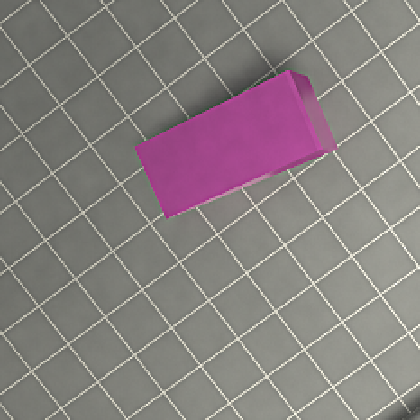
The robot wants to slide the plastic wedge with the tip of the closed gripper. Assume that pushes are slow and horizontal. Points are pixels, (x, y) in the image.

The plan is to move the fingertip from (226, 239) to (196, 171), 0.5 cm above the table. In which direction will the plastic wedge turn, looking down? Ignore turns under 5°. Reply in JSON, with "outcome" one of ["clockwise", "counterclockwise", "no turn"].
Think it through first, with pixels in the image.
In the image, it goes mostly up.
The center of mass is at (252, 138).
The push's line passes left of the center of mass.
Pushing up, left of the center of mass, turns it clockwise.
Answer: {"outcome": "clockwise"}
